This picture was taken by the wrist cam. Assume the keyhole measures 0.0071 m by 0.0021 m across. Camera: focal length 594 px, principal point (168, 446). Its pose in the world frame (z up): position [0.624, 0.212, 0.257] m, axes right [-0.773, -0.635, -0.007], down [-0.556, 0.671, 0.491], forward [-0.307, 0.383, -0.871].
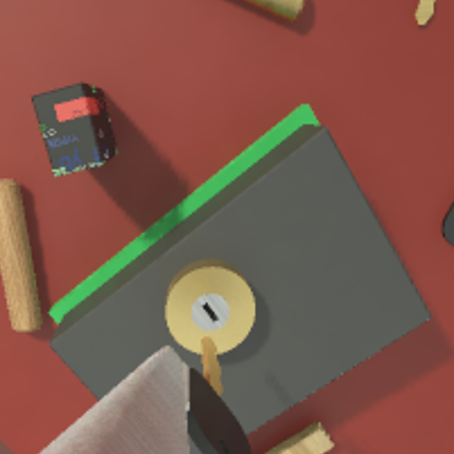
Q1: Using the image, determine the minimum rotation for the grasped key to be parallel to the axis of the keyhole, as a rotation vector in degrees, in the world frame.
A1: [5, 3, 0]
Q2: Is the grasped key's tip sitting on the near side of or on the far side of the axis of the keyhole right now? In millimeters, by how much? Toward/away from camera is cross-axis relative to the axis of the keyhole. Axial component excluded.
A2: Far side, 1 mm
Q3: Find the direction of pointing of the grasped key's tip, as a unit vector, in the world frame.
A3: [0.06, -0.09, -0.99]
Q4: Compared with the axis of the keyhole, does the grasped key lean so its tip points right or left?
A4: Right
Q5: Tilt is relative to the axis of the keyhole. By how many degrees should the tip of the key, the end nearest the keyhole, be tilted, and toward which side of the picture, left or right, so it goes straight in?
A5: 2° to the left
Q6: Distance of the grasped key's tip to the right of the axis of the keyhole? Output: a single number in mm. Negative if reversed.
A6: -2
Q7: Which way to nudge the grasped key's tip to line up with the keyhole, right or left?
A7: Right
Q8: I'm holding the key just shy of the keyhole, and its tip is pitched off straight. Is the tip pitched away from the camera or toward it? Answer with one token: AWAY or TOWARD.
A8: TOWARD
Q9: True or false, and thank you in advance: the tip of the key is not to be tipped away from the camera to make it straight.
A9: False
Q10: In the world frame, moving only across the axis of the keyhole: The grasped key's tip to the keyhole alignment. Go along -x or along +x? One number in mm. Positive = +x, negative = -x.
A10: 0
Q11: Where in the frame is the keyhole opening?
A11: (210, 312)
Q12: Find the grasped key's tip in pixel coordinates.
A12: (210, 341)
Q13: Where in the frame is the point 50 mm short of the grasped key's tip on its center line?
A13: (218, 435)
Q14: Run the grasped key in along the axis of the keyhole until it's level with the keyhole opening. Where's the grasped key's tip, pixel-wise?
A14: (205, 316)
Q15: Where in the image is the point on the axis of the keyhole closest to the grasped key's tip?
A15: (215, 337)
